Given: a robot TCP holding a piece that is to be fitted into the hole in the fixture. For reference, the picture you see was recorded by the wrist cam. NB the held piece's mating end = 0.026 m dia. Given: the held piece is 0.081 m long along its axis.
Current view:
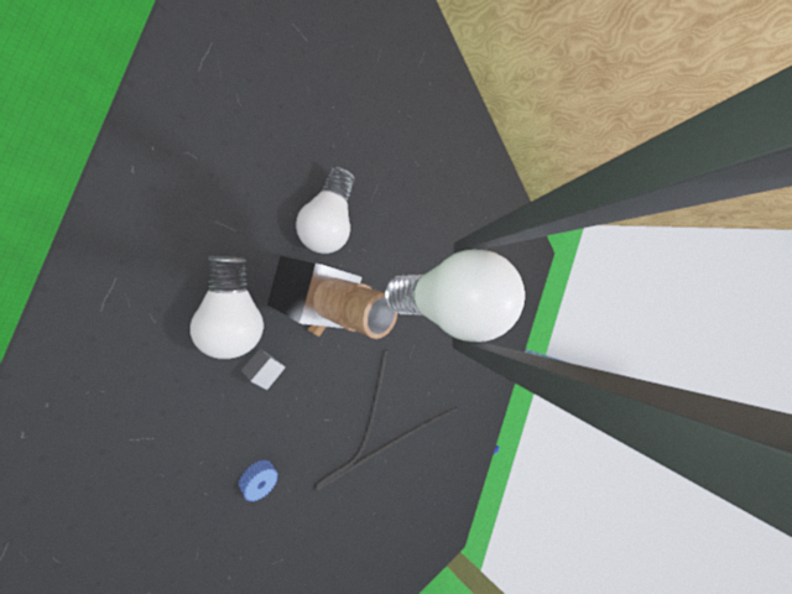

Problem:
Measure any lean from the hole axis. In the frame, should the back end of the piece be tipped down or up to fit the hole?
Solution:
down
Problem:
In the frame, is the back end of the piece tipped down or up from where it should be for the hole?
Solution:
up
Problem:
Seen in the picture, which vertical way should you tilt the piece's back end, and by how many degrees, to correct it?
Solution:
Down, 11°
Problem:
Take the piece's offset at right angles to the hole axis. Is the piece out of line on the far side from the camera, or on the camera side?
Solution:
On the camera side, 5.1 mm.
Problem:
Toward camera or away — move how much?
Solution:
5.1 mm away from the camera.
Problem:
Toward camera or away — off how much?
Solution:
5.1 mm toward the camera.
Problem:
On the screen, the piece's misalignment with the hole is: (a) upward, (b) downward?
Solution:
(a) upward
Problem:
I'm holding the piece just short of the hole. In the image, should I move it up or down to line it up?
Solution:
down
